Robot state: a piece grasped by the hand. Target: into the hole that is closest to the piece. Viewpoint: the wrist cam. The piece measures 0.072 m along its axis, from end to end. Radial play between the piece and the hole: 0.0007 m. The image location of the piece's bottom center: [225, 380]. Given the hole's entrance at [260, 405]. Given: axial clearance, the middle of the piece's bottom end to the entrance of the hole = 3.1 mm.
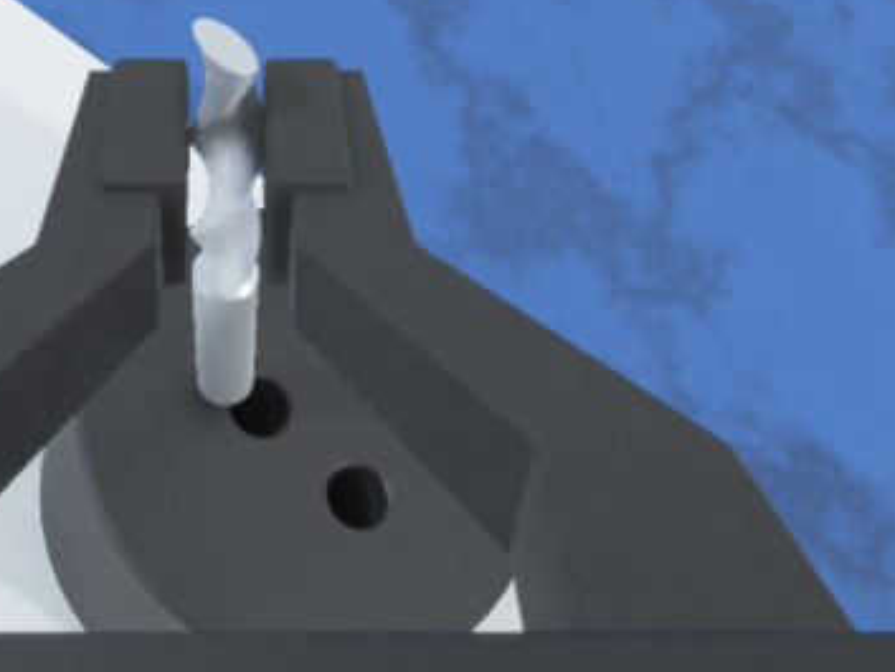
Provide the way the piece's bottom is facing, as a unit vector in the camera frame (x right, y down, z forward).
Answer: [0.00, 0.54, 0.84]
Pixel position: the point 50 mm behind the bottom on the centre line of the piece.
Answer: [225, 187]
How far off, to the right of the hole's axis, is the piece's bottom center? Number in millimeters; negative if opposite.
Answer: -6
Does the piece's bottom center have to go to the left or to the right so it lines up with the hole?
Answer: right
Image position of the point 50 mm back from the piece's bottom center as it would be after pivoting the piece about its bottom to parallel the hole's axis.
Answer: [358, 190]
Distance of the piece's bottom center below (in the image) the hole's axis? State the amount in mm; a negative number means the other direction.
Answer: -2
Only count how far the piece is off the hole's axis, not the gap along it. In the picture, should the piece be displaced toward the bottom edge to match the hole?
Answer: Yes
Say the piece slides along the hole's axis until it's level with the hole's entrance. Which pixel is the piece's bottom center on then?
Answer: [219, 389]
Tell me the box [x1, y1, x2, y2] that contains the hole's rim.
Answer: [230, 376, 291, 436]
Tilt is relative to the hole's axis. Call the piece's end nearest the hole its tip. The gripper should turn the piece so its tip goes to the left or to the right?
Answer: So the tip goes to the left.
